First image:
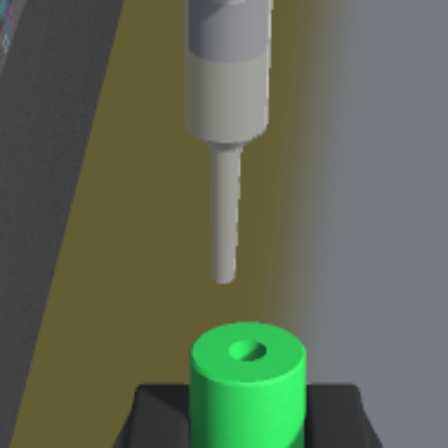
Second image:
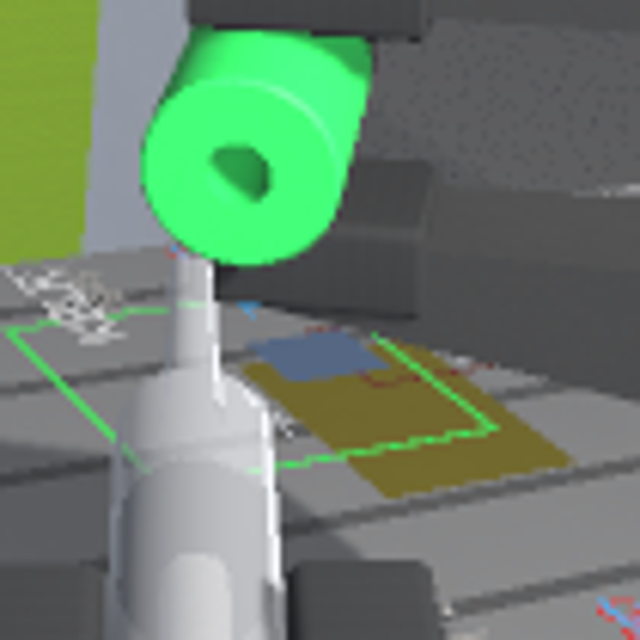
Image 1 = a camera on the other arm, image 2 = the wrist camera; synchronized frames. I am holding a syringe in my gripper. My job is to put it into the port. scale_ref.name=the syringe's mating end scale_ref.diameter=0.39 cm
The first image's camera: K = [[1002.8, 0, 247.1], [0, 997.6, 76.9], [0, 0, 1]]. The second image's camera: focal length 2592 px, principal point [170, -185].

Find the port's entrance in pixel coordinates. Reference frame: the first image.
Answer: [247, 350]
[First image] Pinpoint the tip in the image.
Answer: [222, 276]
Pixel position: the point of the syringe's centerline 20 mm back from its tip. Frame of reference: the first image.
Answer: [225, 143]
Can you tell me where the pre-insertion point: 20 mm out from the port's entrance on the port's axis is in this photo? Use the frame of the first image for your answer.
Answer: [247, 210]
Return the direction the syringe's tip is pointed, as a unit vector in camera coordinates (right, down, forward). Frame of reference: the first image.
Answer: [-0.03, 0.90, 0.44]
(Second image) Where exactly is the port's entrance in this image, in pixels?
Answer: [238, 175]
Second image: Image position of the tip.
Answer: [191, 274]
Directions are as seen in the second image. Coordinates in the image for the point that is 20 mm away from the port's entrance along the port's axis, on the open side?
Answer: [192, 304]
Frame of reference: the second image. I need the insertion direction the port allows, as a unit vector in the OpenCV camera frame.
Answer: [0.18, -0.30, 0.94]
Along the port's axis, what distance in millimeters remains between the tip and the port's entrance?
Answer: 10 mm
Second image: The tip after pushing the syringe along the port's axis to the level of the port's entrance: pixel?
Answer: [213, 213]
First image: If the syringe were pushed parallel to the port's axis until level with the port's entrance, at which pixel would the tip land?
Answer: [223, 342]
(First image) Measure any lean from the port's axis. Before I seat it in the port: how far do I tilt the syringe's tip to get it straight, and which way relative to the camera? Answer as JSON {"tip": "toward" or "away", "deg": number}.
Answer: {"tip": "toward", "deg": 10}
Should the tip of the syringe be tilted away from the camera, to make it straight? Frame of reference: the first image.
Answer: No
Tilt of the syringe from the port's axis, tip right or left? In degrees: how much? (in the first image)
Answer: 1° left
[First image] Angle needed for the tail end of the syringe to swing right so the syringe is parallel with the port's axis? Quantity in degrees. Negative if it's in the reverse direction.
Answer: -1
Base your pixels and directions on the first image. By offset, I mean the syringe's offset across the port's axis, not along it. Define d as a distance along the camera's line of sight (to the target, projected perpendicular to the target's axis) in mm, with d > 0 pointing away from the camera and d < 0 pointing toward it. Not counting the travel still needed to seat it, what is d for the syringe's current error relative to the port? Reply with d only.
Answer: 2
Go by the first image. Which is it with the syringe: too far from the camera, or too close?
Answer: Too far from the camera, 2 mm.
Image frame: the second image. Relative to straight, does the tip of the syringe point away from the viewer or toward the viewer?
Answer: away
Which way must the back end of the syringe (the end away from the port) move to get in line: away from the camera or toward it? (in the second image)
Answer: Away from the camera
